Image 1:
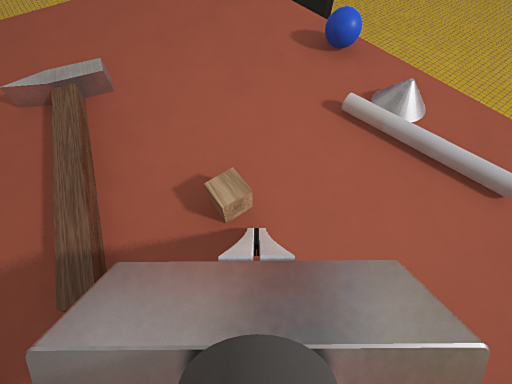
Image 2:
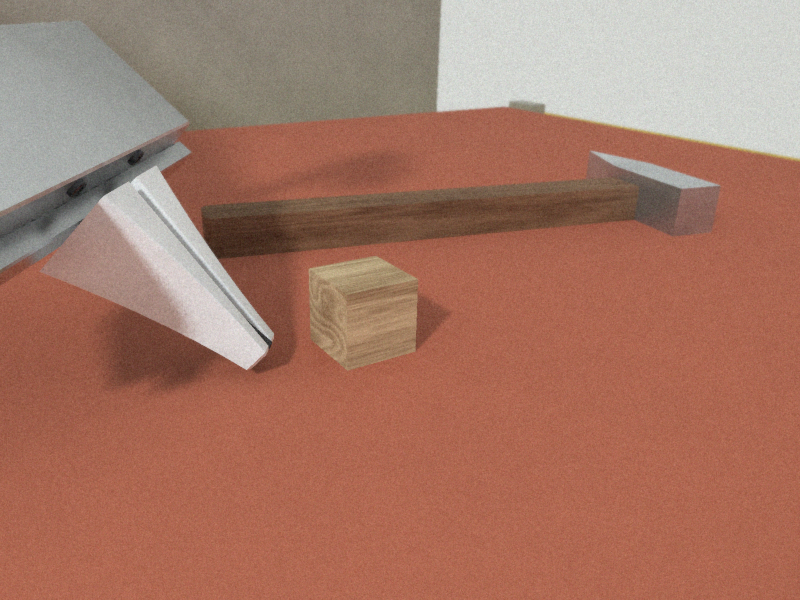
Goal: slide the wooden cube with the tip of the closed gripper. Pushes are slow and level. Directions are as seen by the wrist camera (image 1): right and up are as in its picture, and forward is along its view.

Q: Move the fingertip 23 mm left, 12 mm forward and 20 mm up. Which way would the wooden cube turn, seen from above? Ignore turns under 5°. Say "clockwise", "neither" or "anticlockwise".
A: clockwise

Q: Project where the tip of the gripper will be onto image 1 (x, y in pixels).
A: (223, 202)
